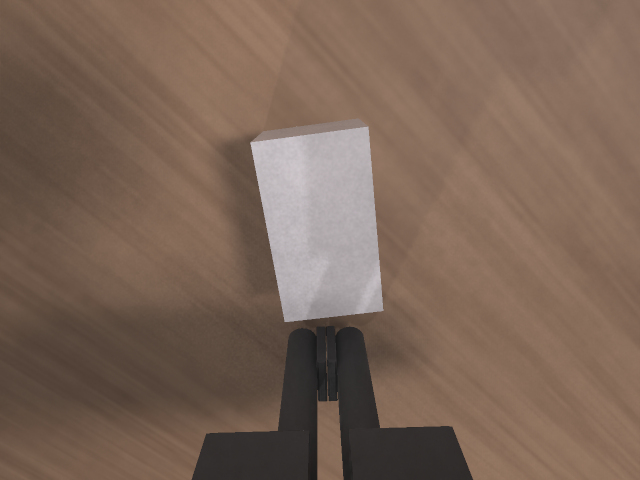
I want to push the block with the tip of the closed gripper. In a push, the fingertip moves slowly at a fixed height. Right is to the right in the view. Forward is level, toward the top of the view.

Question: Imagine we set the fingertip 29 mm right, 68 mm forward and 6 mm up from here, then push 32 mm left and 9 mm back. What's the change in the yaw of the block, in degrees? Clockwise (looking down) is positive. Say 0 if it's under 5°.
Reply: -37
